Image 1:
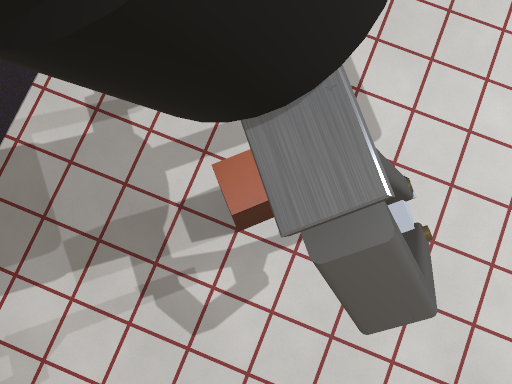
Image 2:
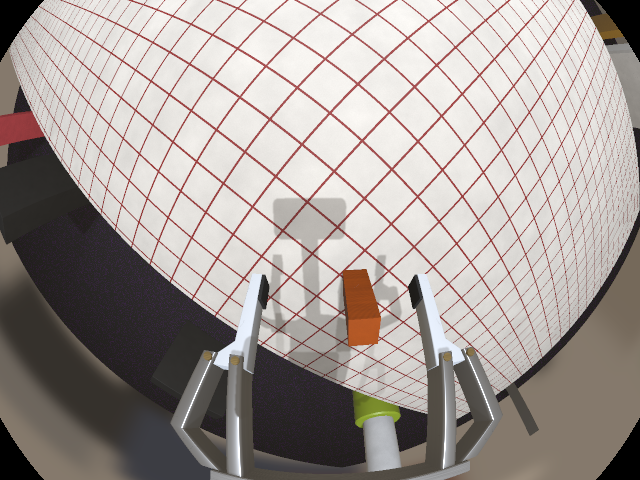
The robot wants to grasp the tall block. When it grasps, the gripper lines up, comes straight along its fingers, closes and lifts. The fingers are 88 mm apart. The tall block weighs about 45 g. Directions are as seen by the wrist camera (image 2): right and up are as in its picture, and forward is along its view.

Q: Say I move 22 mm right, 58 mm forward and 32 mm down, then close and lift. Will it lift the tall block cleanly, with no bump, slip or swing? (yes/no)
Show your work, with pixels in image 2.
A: Open fingertips: (309, 305) and (407, 303)
Their height above the table: 38 mm
Way in: clear.
The fingers overlap it by 37 mm from their tips.
Width at the pads: 24 mm
Once gripped, the pads press on it head-on.
Weight: about 45 g
Center of mass: (358, 304)
The pads can hold that.
Answer: yes

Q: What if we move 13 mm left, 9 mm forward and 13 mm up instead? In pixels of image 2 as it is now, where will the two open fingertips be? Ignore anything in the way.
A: (251, 258) and (387, 259)

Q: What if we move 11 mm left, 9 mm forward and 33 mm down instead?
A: (257, 324) and (388, 325)
